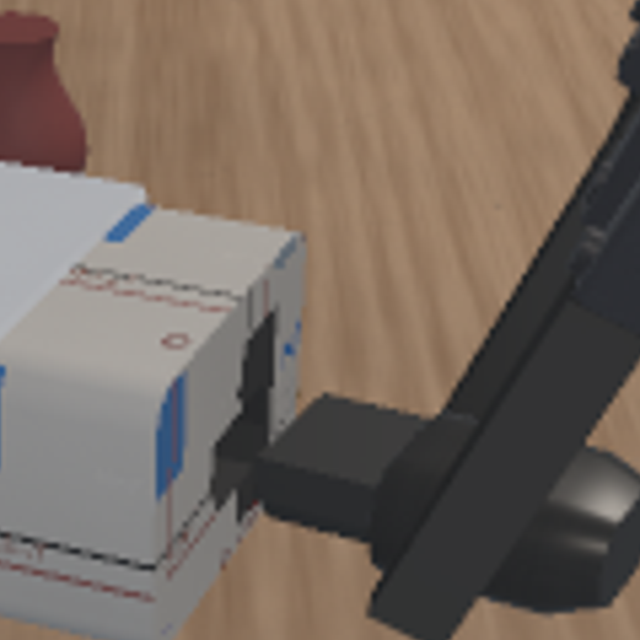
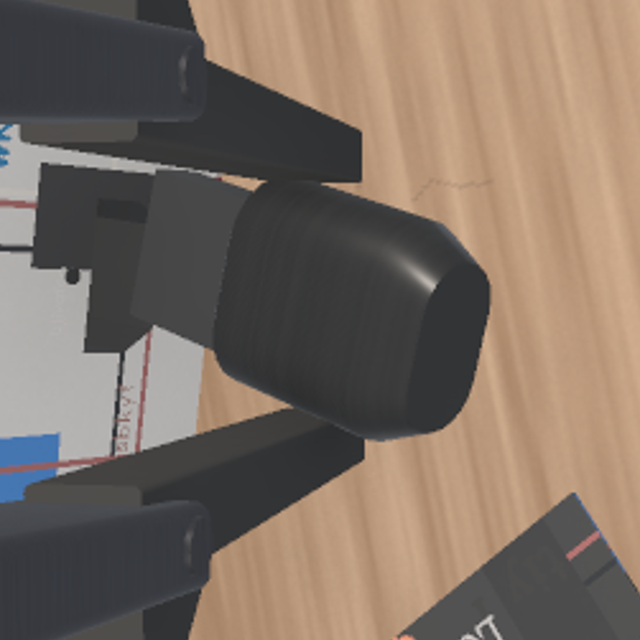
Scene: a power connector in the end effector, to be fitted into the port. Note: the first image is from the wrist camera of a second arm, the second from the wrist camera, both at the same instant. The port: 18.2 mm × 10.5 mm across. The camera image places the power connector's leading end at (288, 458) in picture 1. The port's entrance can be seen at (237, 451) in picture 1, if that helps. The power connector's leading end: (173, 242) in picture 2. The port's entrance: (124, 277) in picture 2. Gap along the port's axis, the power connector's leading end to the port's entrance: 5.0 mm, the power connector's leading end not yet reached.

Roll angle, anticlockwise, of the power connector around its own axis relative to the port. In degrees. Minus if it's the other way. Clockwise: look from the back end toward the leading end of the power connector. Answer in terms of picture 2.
1.6

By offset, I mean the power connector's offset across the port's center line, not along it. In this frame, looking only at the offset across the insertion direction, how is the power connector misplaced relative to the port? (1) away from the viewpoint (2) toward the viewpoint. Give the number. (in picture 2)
1

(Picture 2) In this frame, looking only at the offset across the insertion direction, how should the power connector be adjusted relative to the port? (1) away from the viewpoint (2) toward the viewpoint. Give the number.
2

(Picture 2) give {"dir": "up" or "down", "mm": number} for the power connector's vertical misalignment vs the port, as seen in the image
{"dir": "up", "mm": 5}

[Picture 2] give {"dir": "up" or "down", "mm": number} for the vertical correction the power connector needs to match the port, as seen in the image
{"dir": "down", "mm": 5}

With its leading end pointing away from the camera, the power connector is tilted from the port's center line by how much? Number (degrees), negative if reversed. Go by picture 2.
1.4
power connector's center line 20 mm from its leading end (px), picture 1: (441, 497)
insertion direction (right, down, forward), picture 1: [-0.92, -0.21, 0.33]
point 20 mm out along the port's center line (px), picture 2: (248, 299)
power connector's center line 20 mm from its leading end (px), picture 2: (292, 288)
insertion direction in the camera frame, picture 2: [-0.82, -0.13, 0.56]
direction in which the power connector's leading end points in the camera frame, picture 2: [-0.77, -0.28, 0.57]
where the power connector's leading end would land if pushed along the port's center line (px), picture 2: (144, 237)
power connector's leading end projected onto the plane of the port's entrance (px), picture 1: (250, 450)

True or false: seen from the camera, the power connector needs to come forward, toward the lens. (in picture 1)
True

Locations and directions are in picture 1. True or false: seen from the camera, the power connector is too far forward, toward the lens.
False
